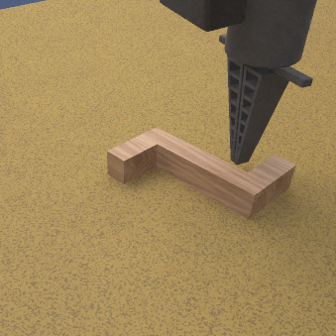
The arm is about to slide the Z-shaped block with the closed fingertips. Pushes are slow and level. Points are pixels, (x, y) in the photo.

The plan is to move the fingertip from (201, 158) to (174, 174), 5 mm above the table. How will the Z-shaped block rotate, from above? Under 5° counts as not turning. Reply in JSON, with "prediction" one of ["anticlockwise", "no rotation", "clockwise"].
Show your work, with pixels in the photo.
In the photo, it goes mostly left.
The center of mass is at (198, 169). Projected to the push's height, it's at (197, 176).
The push's line passes above the center of mass.
Pushing left, above the center of mass, turns it counterclockwise.
Answer: {"prediction": "anticlockwise"}
